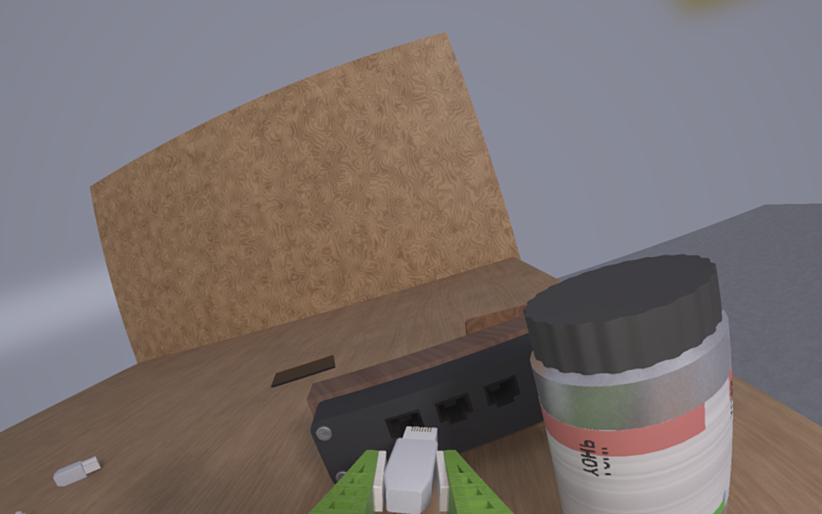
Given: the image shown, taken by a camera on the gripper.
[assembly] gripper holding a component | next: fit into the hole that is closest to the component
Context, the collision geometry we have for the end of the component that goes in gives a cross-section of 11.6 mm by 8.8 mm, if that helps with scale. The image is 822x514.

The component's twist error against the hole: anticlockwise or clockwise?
The twist error is clockwise.

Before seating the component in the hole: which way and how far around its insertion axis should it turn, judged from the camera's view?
counterclockwise 17.1°

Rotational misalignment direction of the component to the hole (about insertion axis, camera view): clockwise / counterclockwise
clockwise

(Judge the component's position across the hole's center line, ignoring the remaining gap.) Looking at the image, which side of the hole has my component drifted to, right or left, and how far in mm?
Right, 5.4 mm

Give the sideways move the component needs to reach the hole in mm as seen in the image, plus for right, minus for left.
-5.4 mm

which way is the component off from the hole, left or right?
right

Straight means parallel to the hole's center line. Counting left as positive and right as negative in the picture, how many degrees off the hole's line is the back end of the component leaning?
13.6°

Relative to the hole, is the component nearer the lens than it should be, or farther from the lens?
Farther
